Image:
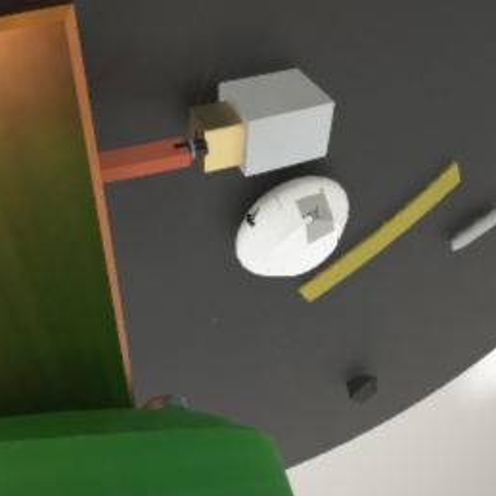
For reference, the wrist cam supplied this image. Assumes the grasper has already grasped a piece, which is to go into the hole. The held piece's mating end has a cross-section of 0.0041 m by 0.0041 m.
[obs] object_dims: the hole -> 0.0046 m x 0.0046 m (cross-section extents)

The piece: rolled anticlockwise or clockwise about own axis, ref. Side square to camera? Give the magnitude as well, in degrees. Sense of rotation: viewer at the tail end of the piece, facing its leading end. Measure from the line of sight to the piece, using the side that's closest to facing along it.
Can't tell exactly from this view: probably between 64 degrees clockwise and 11 degrees clockwise. A closer look or another angle would help.
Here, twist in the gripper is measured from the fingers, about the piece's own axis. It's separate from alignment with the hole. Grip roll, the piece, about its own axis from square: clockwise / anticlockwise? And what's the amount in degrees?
Can't tell exactly from this view: somewhere between 6 degrees clockwise and 47 degrees anticlockwise. I'd look again from closer, or from another side.
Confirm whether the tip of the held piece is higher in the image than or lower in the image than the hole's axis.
Lower
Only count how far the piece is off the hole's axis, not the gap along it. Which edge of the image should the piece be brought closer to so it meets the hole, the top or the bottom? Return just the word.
top
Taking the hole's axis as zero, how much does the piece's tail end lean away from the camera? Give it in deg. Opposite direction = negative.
0
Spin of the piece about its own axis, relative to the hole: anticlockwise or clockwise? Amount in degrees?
Unclear from this view: somewhere between 41 degrees clockwise and 13 degrees anticlockwise. I'd look again from closer, or from another side.
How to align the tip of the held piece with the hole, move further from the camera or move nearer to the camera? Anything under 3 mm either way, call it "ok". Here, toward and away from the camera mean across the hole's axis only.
Further
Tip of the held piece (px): (206, 146)
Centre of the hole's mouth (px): (197, 139)
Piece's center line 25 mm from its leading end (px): (105, 166)
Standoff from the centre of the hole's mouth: 0 mm
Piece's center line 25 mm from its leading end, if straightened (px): (105, 166)
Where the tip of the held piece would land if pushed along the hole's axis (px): (206, 146)
